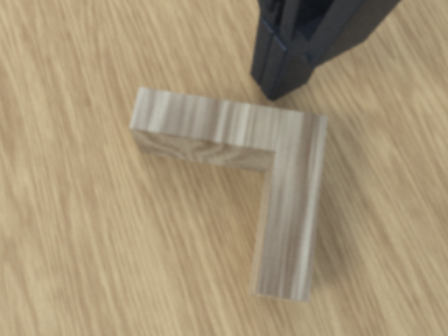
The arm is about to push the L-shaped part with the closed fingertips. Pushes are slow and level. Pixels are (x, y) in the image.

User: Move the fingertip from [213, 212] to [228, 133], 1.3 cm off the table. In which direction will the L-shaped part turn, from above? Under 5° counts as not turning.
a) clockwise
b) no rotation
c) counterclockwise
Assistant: a
